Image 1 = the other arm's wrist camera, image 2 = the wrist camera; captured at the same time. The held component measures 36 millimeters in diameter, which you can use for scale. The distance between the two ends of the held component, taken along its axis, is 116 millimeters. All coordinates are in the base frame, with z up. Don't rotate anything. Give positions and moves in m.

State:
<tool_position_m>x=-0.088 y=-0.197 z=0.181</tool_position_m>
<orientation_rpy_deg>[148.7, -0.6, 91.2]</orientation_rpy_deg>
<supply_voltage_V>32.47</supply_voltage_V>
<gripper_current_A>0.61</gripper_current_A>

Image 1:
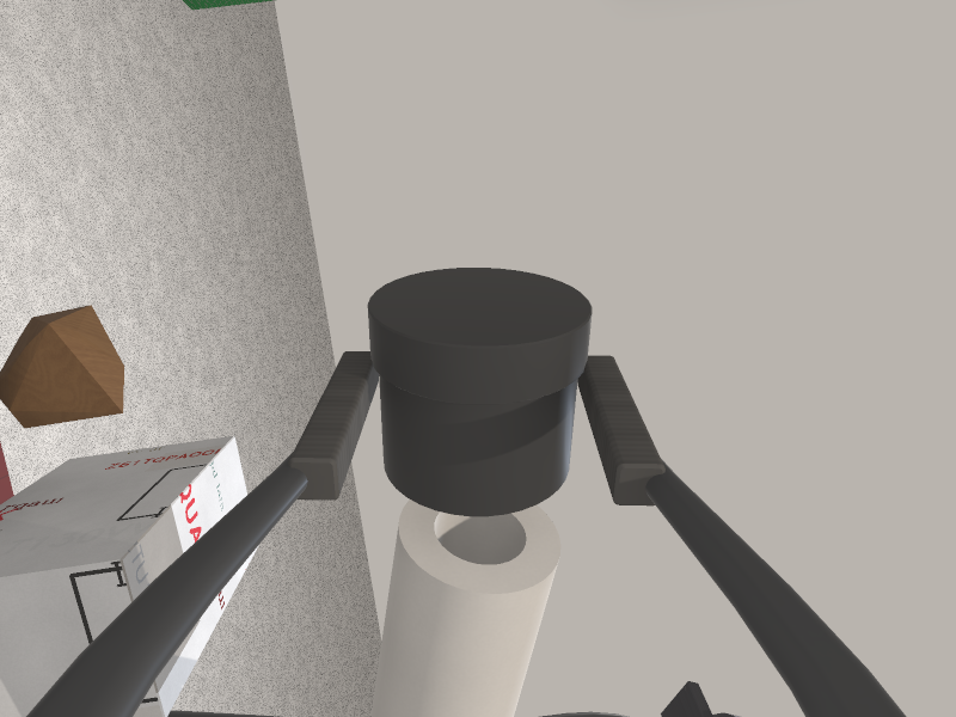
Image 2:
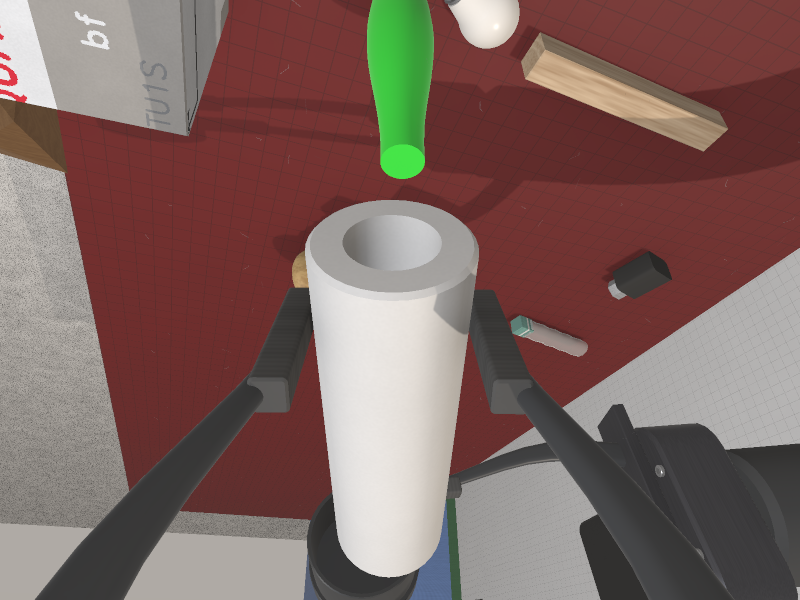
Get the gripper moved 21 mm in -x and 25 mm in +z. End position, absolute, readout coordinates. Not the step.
x=-0.109 y=-0.197 z=0.206
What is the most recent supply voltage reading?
32.47 V
